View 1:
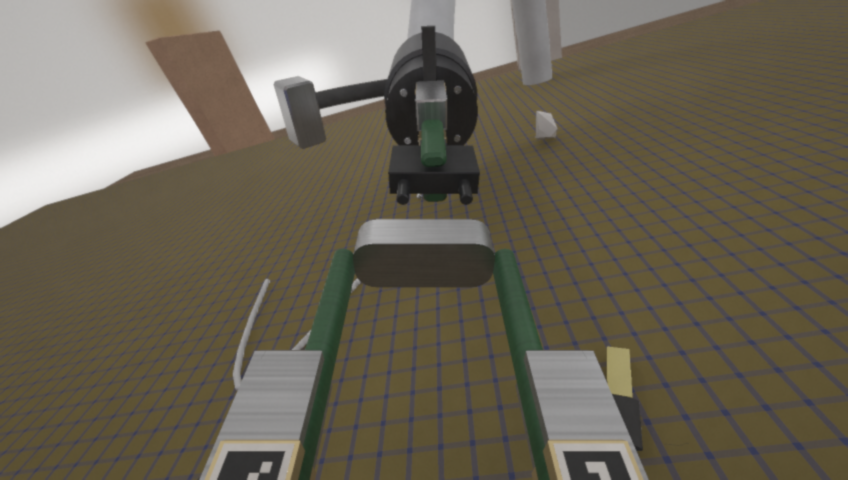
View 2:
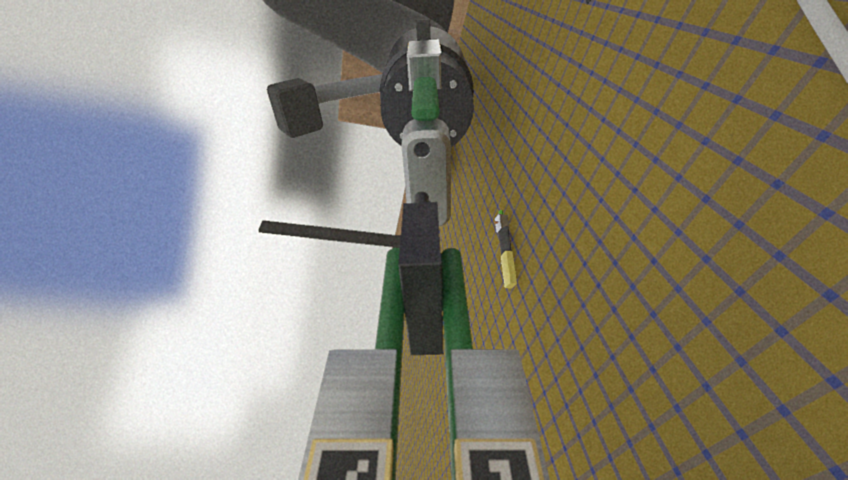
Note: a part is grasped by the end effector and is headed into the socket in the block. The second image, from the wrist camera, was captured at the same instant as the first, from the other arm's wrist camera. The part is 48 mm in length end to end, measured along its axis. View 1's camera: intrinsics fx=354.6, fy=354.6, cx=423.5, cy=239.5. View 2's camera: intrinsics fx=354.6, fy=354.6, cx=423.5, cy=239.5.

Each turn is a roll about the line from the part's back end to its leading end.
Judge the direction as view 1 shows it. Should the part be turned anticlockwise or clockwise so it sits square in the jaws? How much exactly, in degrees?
3° anticlockwise
